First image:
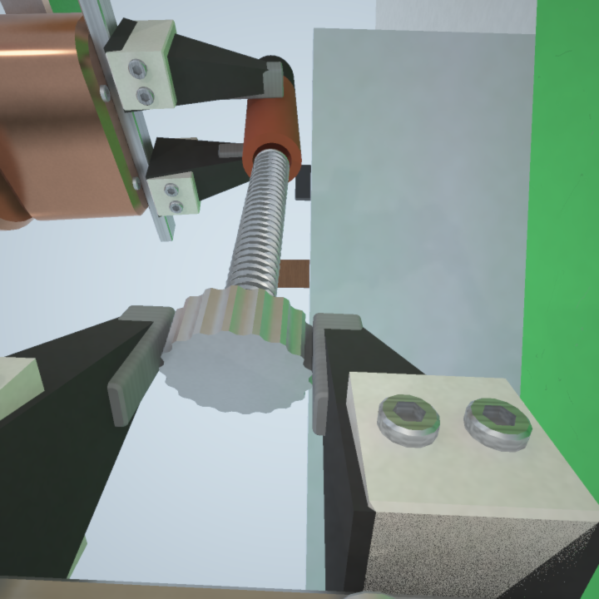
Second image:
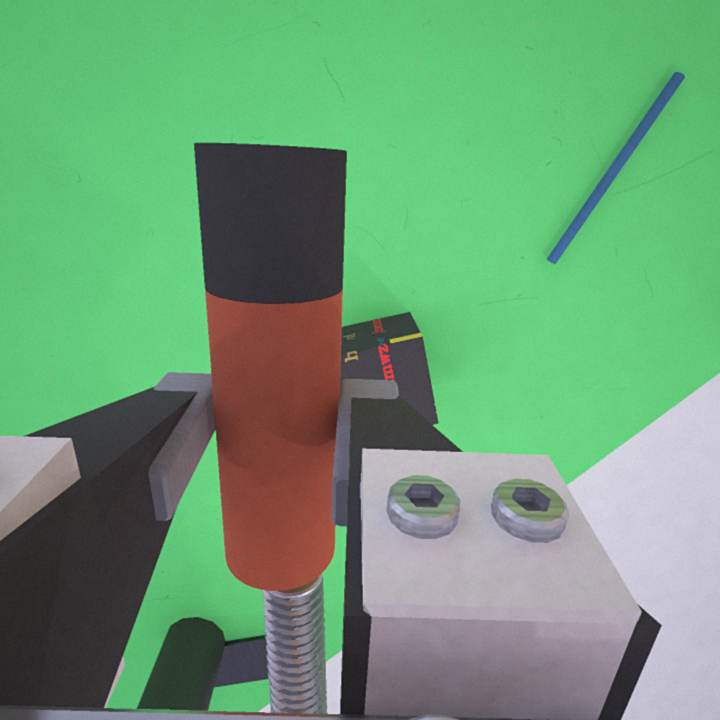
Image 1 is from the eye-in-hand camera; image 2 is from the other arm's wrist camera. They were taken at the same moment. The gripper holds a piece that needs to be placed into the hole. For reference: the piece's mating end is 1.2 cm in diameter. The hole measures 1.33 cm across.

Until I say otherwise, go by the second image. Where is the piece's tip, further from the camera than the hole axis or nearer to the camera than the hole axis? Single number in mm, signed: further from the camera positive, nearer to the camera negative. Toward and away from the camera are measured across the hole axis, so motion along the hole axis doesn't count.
-0.4
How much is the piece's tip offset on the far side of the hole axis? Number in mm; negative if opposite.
-0.4
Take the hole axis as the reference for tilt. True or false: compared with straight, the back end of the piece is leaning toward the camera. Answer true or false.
true
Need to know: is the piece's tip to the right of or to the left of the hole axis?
right
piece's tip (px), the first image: (271, 165)
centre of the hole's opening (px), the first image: (272, 161)
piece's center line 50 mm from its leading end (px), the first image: (254, 270)
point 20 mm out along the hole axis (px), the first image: (272, 196)
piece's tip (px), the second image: (292, 571)
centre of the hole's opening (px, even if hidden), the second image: (281, 546)
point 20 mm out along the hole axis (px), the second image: (282, 624)
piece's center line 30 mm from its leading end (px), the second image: (298, 690)
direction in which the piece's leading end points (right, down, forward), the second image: [0.00, -0.96, -0.29]
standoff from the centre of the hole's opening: 6.0 mm
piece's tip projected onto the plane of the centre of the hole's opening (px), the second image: (292, 547)
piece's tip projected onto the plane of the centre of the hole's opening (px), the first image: (271, 155)
